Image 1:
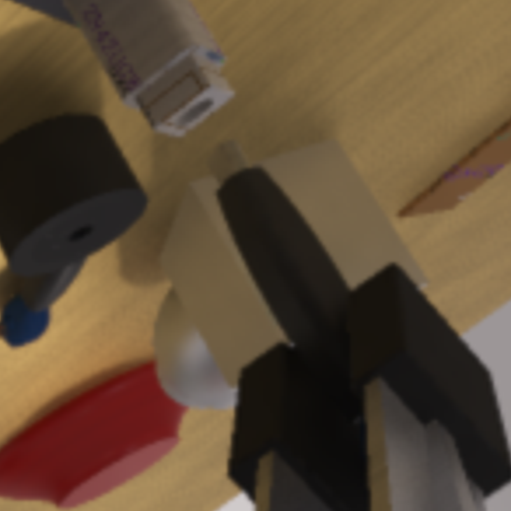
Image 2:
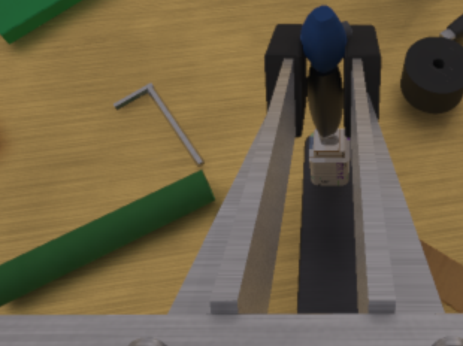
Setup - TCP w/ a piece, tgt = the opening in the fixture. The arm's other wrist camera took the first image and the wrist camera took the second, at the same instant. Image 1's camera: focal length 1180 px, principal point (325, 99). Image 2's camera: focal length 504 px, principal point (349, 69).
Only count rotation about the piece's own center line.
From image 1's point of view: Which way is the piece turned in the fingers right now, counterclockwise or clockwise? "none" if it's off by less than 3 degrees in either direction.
counterclockwise
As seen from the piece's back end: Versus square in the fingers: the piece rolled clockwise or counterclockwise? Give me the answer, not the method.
counterclockwise
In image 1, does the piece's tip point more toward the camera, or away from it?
away
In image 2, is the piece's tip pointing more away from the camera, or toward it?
away
